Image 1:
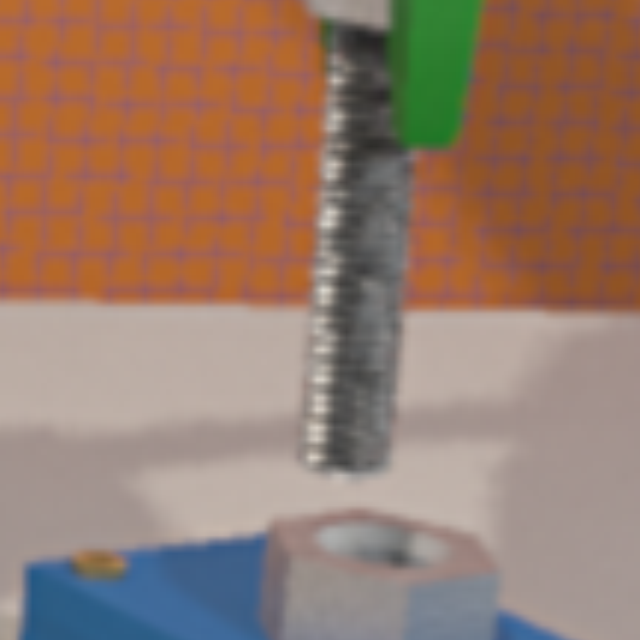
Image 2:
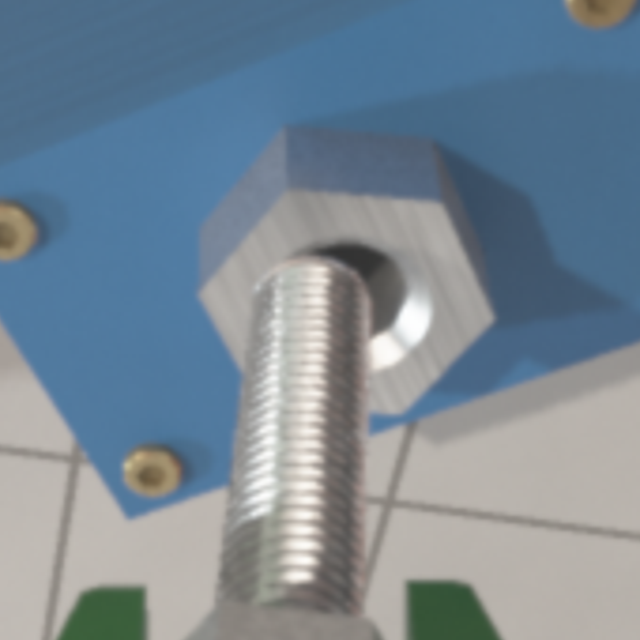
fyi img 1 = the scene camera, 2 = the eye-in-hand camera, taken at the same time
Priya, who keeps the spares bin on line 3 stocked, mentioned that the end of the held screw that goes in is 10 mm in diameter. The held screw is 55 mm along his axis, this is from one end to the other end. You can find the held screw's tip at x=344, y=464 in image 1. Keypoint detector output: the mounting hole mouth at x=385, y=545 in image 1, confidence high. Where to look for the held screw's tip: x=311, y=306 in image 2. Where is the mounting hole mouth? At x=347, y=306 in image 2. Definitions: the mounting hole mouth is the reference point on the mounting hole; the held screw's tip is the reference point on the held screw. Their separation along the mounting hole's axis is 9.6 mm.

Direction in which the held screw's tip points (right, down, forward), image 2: [0.06, -0.58, 0.81]

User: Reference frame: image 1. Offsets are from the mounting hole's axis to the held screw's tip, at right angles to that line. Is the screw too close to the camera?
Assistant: Yes.

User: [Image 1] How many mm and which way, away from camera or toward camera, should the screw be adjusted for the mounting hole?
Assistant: 5.4 mm away from the camera.
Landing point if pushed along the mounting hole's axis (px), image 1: x=334, y=553
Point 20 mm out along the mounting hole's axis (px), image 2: x=357, y=451

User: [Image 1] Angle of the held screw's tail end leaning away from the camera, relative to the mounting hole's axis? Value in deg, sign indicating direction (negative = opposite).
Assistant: -5

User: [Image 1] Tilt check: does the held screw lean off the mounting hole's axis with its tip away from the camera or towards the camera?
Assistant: Away

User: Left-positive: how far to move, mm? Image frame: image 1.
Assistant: -5.1 mm
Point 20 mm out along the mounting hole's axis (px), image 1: x=407, y=359
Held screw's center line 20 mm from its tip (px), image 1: x=359, y=276
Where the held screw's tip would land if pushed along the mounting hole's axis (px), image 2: x=308, y=242
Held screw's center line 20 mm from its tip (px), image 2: x=301, y=449

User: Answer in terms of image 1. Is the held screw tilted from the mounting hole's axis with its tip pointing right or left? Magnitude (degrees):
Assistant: 2° right

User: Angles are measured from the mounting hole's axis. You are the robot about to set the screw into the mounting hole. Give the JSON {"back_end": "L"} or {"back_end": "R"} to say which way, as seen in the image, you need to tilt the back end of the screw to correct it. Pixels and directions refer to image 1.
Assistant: {"back_end": "R"}

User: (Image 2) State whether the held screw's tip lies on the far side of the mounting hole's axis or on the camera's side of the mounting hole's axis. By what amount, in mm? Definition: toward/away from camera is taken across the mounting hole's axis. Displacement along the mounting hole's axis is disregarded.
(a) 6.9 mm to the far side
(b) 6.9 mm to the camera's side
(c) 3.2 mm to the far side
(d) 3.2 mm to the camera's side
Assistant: b

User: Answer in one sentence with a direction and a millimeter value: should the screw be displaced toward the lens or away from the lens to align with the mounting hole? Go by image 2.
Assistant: It should be displaced 6.9 mm away from the lens.
